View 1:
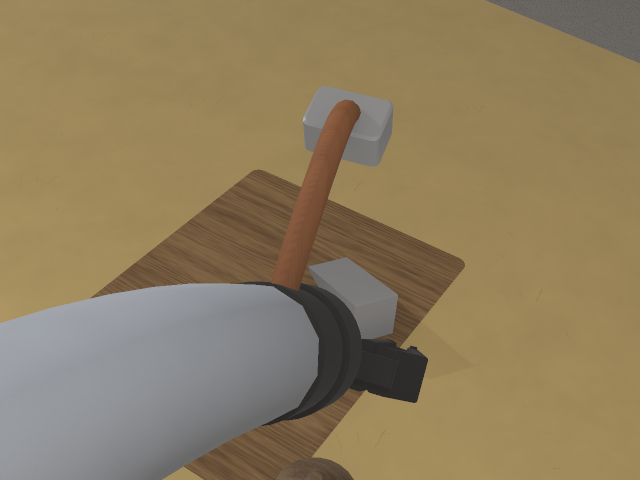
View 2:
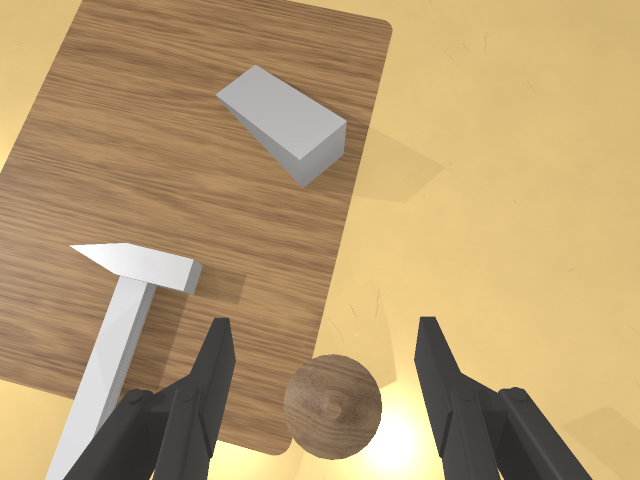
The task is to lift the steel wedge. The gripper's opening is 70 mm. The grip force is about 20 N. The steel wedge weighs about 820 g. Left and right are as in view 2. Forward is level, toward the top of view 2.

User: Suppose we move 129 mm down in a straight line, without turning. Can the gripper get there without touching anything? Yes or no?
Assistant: No
